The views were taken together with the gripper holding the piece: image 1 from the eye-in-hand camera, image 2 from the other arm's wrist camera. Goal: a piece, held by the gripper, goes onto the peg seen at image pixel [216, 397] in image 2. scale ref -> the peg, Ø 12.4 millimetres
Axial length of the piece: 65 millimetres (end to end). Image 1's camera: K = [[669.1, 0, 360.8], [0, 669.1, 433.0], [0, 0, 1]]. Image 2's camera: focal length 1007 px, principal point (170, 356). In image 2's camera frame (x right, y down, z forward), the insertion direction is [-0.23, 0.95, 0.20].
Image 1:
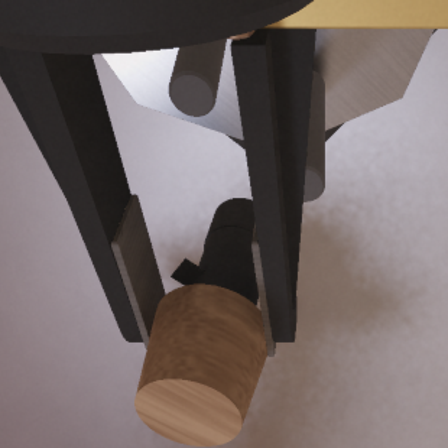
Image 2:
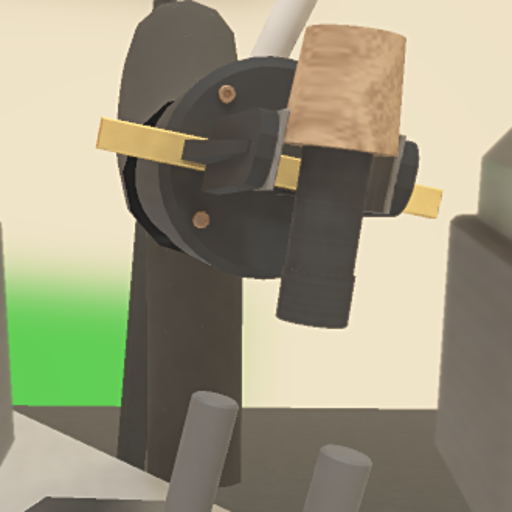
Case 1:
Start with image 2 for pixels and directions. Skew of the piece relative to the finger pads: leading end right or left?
right

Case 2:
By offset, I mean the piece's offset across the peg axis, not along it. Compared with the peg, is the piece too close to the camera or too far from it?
Too close

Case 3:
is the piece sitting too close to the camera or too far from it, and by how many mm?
too close to the camera, 16.8 mm
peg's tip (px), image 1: (192, 95)
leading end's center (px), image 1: (245, 225)
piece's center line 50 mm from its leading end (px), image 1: (204, 362)
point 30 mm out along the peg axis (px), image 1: (177, 161)
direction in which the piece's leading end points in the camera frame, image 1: [0.08, -0.79, 0.60]
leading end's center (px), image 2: (311, 322)
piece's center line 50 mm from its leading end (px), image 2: (345, 102)
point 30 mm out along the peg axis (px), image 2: (245, 284)
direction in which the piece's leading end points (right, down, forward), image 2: [-0.13, 0.98, 0.18]
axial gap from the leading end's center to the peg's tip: 27.3 mm
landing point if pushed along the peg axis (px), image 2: (281, 431)
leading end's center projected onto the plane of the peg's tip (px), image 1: (252, 165)

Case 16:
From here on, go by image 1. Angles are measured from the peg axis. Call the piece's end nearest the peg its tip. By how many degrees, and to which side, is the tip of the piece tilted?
6° to the right

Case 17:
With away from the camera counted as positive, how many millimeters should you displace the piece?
-15.5 mm
